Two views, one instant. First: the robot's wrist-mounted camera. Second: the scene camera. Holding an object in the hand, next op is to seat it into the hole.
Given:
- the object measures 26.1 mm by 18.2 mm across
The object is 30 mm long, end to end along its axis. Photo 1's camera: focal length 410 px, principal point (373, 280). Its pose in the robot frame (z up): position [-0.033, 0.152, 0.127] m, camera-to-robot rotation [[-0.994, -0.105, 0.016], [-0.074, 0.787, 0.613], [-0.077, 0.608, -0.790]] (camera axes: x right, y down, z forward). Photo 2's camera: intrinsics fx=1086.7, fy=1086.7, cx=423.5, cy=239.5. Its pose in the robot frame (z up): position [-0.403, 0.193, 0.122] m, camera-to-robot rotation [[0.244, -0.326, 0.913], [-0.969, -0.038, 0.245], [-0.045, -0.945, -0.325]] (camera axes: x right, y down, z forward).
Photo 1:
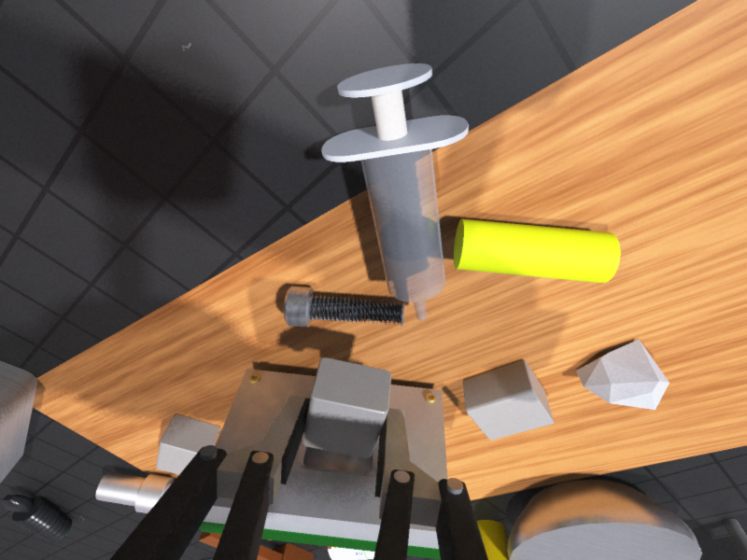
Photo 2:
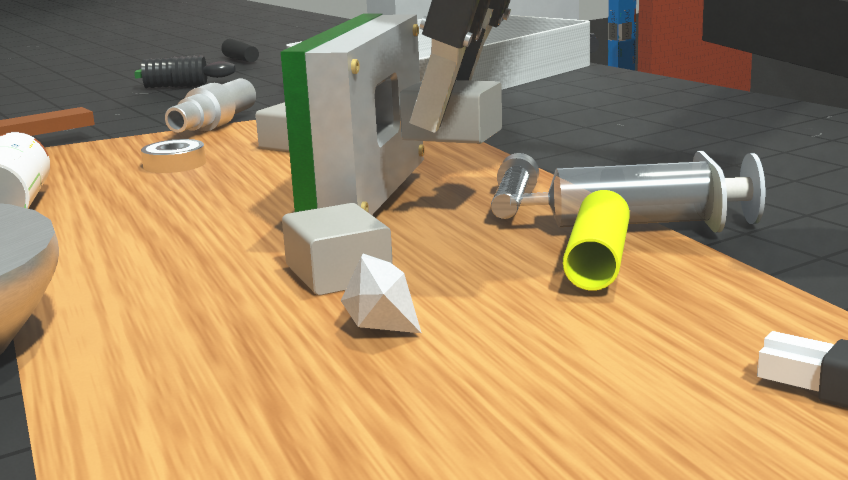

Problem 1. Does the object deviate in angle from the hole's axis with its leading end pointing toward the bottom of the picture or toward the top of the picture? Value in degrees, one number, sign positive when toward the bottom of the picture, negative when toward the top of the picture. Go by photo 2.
-1
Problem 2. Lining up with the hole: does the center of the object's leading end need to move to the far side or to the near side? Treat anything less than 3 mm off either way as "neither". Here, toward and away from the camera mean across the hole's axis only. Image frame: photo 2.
neither
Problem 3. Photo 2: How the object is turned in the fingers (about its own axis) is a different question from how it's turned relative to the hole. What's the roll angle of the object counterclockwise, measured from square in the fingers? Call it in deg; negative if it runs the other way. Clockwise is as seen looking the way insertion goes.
0
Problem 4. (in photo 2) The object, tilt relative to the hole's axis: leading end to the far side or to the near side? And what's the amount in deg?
Far side, 7°
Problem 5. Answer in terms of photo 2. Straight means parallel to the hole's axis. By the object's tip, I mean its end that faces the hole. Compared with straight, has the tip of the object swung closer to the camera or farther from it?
farther
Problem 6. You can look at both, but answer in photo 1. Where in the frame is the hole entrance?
(340, 444)
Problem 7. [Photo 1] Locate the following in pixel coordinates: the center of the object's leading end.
(340, 430)
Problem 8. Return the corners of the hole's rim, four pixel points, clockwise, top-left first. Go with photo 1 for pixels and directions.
(311, 420), (375, 427), (371, 471), (301, 463)
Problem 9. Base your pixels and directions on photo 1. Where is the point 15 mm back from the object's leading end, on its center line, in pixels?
(346, 408)
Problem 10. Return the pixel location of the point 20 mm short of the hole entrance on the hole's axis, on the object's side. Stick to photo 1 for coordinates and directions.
(341, 415)
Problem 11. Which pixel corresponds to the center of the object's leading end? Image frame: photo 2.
(413, 109)
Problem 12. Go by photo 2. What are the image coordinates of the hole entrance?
(387, 109)
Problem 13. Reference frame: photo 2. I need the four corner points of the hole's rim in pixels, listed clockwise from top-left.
(375, 90), (396, 76), (398, 125), (379, 143)
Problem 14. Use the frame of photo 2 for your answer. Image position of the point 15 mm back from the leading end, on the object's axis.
(452, 110)
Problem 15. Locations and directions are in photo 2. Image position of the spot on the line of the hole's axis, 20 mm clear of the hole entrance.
(440, 109)
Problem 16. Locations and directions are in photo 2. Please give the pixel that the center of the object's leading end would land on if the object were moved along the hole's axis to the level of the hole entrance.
(387, 108)
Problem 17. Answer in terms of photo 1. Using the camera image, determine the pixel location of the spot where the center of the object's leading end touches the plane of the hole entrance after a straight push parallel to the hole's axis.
(339, 444)
